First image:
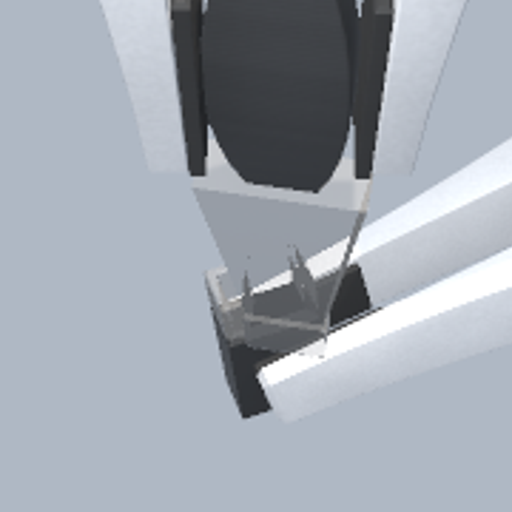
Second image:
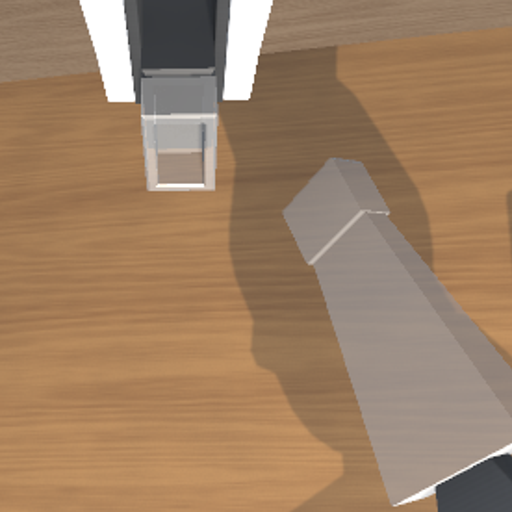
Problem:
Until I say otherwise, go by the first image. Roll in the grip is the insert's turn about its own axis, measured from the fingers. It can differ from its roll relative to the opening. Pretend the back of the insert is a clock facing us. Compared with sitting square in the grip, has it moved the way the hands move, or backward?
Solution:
It has moved the way the hands move, 9°.
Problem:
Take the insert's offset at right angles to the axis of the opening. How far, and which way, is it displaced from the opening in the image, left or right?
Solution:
3 mm right
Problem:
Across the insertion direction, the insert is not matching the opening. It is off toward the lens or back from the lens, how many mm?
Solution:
Toward the lens, 20 mm.
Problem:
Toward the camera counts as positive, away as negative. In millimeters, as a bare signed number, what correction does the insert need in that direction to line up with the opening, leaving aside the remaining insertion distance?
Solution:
-20
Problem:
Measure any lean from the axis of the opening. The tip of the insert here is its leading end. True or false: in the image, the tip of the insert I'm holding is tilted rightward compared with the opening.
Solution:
False
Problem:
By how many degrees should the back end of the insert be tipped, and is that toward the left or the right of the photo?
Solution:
3°, toward the left.
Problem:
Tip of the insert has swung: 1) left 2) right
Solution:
1
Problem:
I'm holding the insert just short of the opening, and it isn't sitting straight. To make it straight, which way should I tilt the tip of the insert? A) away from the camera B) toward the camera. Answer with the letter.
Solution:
B
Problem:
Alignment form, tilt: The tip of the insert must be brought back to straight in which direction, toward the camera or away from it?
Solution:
The tip must be brought back 17° toward the camera.
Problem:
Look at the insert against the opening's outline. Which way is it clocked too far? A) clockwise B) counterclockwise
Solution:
A
